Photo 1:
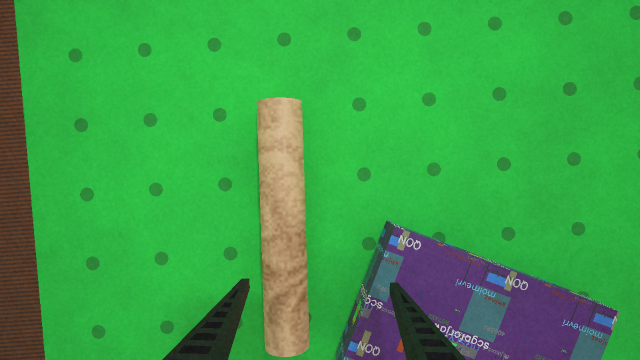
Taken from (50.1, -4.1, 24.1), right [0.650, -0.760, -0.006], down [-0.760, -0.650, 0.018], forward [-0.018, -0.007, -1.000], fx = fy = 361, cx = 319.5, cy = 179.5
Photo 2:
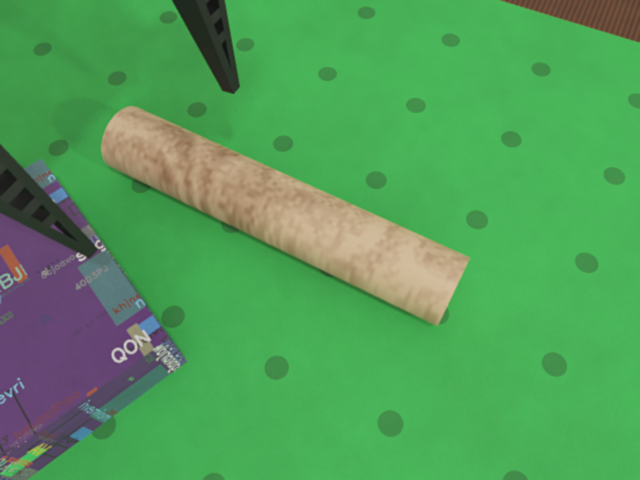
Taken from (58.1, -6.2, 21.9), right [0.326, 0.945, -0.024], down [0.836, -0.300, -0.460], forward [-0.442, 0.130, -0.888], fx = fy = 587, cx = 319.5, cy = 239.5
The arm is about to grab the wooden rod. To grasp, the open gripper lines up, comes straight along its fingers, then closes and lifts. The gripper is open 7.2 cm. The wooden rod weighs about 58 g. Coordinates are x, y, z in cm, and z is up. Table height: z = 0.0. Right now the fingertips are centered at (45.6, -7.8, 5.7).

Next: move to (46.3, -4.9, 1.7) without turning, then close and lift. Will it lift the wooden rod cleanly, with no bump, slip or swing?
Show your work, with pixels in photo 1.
Open fingertips: (235, 226) and (350, 229)
Their height above the table: 1.7 cm
Way in: clear.
The fingers overlap it by 1.3 cm from their tips.
Width at the pads: 2.8 cm
Once gripped, the pads press on it about 10° from head-on.
Weight: about 58 g
Center of mass: (283, 224)
The pads can hold that.
Answer: Yes

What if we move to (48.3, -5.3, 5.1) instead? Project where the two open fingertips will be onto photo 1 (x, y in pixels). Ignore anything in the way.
(249, 211) and (385, 215)

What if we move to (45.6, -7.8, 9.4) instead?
(231, 310) and (406, 315)

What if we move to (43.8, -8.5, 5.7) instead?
(238, 318) and (377, 322)

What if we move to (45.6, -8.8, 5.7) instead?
(264, 296) and (404, 299)

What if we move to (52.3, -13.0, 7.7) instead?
(423, 260) and (581, 264)

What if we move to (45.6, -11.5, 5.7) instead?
(304, 330) and (444, 334)

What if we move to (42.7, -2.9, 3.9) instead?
(156, 256) and (284, 259)
